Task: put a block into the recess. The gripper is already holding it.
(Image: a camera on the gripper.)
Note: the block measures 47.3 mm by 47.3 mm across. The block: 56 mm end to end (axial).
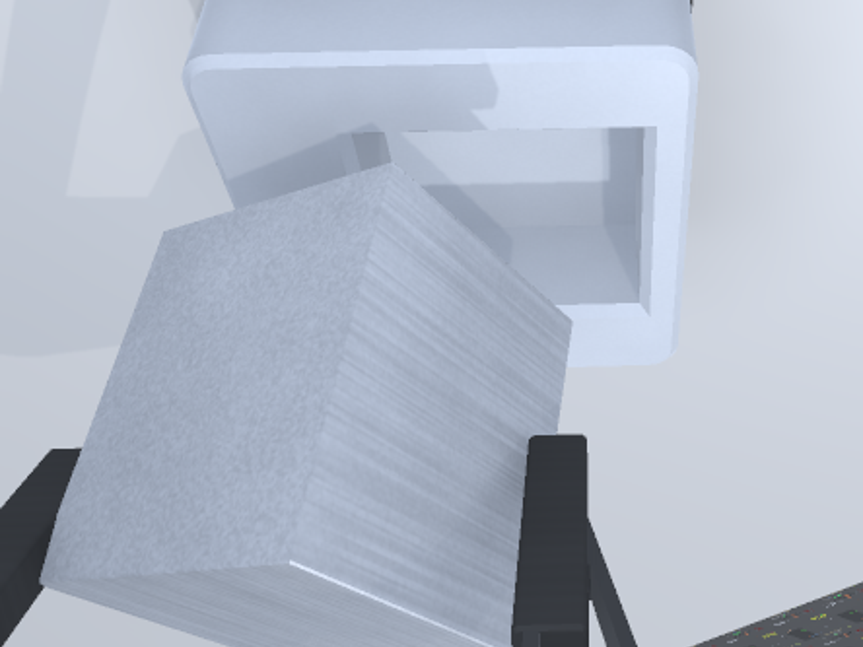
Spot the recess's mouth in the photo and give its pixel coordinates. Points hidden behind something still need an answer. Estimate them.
[509, 234]
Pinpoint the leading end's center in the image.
[375, 276]
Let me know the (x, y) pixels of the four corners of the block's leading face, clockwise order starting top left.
[164, 229], [393, 160], [572, 319], [363, 360]
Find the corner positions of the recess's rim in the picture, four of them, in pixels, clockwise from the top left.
[349, 141], [644, 135], [639, 311], [397, 317]
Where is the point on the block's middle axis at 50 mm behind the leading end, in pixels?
[299, 578]
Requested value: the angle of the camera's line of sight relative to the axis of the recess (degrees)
49.3°
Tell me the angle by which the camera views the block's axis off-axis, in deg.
61.2°
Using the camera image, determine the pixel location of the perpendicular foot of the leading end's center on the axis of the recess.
[506, 307]
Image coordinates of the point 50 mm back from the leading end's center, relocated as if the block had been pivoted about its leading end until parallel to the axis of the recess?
[337, 563]
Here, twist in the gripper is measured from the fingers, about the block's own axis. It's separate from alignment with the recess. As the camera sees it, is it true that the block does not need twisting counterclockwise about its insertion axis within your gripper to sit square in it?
Yes
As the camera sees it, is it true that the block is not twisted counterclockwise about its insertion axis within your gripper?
No
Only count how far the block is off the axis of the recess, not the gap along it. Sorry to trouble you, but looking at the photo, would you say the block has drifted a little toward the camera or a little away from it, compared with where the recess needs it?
toward
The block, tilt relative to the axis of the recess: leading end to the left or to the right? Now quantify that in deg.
right, 6.2°
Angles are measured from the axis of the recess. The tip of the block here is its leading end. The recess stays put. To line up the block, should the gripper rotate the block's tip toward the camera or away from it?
Rotate the tip 8.5° away from the camera.
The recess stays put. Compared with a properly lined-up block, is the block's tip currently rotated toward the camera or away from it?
The tip is rotated 8.5° toward the camera.
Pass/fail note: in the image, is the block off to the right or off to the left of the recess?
Off to the left
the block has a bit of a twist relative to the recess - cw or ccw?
ccw
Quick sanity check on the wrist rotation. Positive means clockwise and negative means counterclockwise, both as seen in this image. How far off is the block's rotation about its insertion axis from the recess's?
-29.5°
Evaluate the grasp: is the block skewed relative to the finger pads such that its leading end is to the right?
yes
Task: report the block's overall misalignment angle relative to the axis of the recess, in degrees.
10.6°
